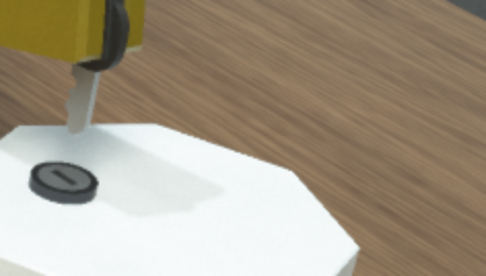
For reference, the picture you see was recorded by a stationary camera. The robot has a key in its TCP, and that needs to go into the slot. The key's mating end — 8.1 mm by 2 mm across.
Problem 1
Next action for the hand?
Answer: Tilt the key's rear end 4° closer to the camera, pivoting on its leading end. Roll it 4° clockwise, as seen from its rear end. Shift the key 0.8 mm farther from the camera. Then guide it straight in.
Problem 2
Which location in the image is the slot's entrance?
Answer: [64, 177]
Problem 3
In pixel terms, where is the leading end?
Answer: [73, 132]
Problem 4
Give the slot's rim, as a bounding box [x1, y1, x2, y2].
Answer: [50, 169, 78, 185]
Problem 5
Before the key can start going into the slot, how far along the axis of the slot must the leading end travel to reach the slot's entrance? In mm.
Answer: 13.9 mm
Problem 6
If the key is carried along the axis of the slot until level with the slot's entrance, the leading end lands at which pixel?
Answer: [63, 178]
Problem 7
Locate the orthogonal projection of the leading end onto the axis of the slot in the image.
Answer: [74, 131]
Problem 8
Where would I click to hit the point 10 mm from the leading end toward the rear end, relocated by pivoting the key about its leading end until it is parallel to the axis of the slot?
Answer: [80, 98]
